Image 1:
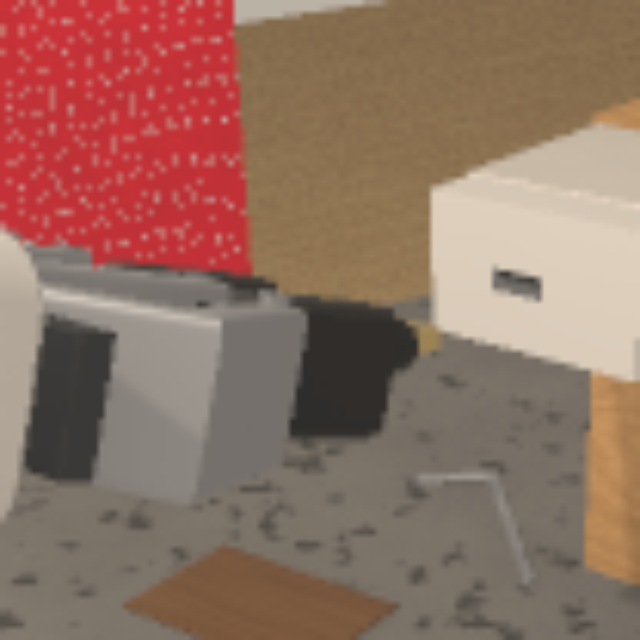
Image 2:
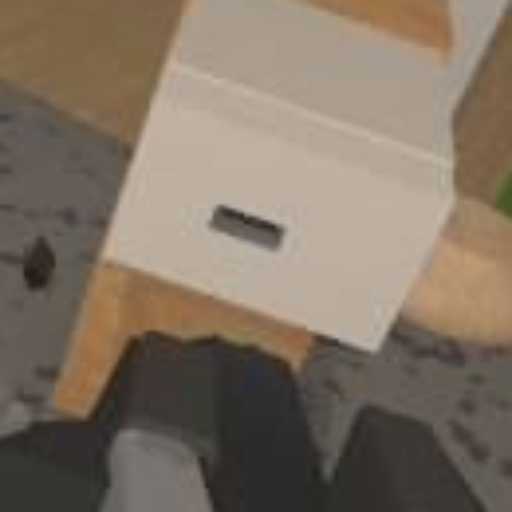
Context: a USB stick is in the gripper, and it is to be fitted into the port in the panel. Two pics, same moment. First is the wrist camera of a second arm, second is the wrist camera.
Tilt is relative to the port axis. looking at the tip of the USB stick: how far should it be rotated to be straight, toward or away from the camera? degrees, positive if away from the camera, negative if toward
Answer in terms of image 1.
-12°
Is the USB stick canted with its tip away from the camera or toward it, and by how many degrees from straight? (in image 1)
Tip away from the camera, 12°
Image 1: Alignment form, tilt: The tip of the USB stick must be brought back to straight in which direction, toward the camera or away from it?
The tip must be brought back 12° toward the camera.
